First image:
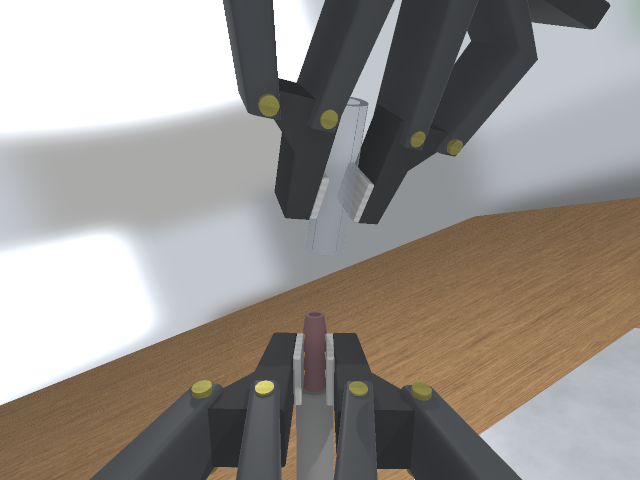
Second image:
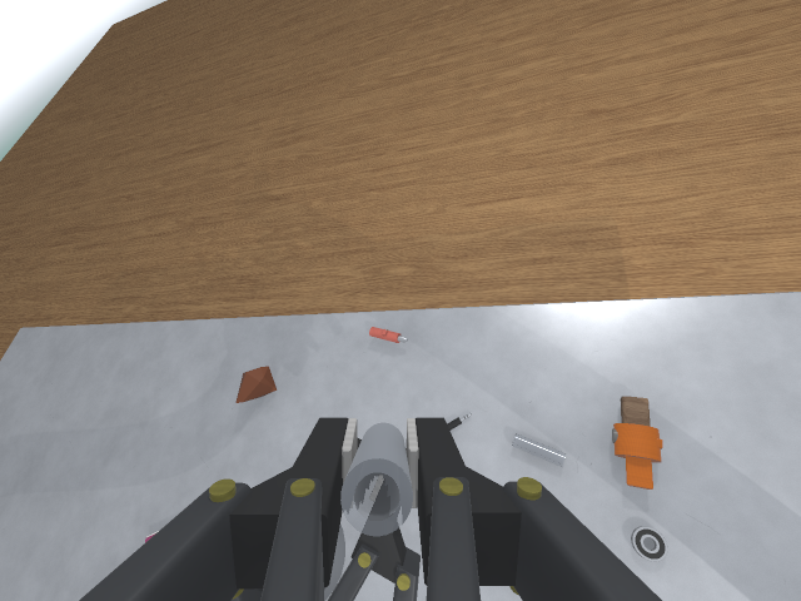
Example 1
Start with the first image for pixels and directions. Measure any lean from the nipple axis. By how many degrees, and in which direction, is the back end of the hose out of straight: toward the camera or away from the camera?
7°, toward the camera
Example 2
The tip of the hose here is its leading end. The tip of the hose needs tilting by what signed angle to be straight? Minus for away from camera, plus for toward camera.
+7°
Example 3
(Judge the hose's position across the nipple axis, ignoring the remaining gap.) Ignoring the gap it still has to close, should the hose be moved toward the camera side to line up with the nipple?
Yes
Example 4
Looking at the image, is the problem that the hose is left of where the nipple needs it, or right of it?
It's right of it.
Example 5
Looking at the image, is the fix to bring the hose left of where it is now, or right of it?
The fix is to bring it left.
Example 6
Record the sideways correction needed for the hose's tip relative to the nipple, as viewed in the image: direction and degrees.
Right, 8°
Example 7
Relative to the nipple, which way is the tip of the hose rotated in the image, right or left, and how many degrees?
Left, 8 degrees
